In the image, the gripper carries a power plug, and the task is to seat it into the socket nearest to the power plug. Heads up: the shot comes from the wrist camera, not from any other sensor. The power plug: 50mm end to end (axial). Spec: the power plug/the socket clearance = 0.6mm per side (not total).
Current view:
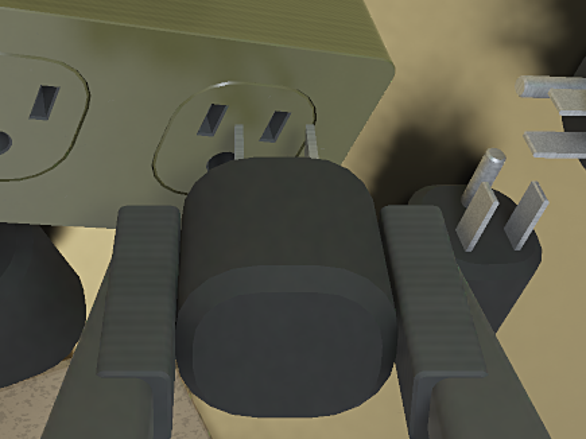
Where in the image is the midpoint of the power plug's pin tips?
[273, 162]

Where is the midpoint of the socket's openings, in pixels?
[234, 142]

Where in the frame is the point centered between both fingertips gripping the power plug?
[279, 236]

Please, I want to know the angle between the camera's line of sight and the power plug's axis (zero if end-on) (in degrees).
33

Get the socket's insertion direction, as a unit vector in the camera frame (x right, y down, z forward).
[-0.21, -0.65, 0.73]

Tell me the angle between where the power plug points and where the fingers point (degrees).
0

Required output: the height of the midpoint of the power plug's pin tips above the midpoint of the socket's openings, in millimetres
6.8

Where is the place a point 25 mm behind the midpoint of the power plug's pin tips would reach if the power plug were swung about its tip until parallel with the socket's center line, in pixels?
[309, 275]

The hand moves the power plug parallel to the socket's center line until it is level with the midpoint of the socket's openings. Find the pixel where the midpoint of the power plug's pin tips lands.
[264, 135]

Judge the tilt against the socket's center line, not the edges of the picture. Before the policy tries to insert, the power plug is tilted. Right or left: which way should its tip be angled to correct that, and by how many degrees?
Left, 8 degrees

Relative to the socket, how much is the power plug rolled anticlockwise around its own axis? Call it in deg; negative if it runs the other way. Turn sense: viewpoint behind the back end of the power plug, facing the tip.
19

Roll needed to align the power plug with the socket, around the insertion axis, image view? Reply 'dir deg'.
cw 19

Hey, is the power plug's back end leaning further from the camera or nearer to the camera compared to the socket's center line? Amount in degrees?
19 deg nearer

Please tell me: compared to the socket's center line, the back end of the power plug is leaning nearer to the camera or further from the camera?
Nearer

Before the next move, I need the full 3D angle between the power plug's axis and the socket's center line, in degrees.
20
